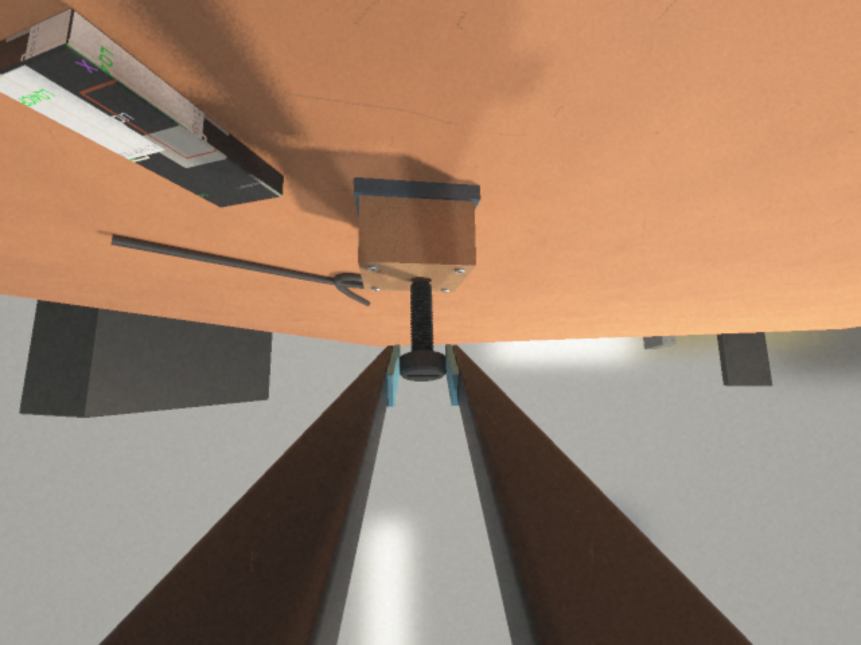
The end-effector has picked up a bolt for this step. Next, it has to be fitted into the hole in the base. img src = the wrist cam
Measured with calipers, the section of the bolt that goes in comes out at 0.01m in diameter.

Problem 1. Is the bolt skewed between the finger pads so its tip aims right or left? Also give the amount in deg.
left, 1 degree

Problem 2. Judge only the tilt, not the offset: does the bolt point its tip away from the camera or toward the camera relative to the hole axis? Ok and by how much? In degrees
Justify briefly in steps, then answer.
If it were straight, the bolt would be seen about 75° from end-on
It's seen about 59° from end-on
Its tail end leans 75 - 59 = 16° toward the camera, so its tip points away from the camera
Answer: away, 16 degrees
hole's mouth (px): (419, 280)
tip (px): (421, 285)
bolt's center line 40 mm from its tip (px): (422, 370)
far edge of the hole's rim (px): (420, 283)
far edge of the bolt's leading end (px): (421, 291)
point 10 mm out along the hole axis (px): (420, 301)
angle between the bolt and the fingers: 51 degrees
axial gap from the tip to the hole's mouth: 2.3 mm
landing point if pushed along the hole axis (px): (421, 280)
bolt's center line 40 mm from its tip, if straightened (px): (421, 374)
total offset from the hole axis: 0.9 mm
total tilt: 17 degrees
